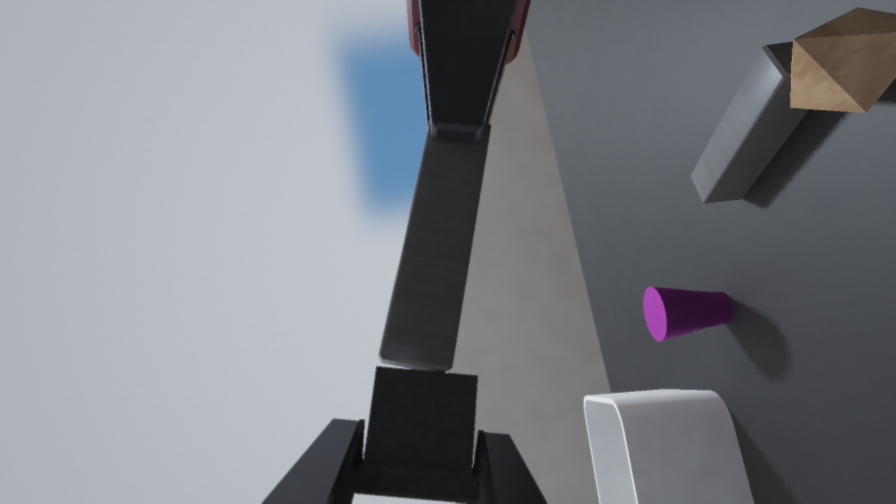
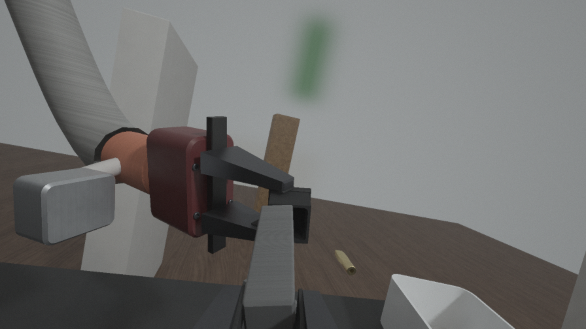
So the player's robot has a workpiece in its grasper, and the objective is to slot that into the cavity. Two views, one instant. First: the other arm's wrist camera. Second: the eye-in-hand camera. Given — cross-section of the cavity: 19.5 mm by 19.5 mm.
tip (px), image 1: (412, 367)
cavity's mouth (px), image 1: (426, 373)
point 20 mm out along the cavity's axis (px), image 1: (434, 293)
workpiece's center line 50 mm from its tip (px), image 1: (448, 176)
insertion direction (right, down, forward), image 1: [-0.09, 0.94, -0.33]
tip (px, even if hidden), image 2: (277, 218)
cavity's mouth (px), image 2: (288, 224)
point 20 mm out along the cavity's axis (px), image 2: (288, 243)
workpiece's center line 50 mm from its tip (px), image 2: (272, 289)
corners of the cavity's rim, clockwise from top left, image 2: (271, 206), (308, 208), (305, 241), (269, 239)
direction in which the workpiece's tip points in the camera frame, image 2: [-0.01, -0.33, 0.94]
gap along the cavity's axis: 0.8 mm
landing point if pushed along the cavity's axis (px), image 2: (277, 217)
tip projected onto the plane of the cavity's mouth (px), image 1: (412, 370)
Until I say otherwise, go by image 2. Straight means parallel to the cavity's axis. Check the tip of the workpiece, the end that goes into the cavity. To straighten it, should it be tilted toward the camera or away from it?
Away from it
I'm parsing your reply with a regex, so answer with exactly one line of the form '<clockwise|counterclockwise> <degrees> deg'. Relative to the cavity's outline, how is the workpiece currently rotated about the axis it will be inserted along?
counterclockwise 6 deg
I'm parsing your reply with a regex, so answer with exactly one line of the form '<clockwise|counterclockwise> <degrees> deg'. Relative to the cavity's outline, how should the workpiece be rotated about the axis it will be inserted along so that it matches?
clockwise 6 deg
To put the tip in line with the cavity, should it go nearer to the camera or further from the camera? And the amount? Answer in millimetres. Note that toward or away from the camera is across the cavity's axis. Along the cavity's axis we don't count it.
further, 3.5 mm
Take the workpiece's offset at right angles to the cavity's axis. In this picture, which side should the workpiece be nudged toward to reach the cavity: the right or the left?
It should be nudged toward the right.
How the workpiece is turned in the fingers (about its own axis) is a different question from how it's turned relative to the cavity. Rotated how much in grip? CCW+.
+7°
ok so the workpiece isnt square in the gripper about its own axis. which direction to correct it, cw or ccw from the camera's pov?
cw
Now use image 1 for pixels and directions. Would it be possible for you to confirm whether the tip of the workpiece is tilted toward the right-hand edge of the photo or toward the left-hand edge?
It is tilted toward the left-hand edge.
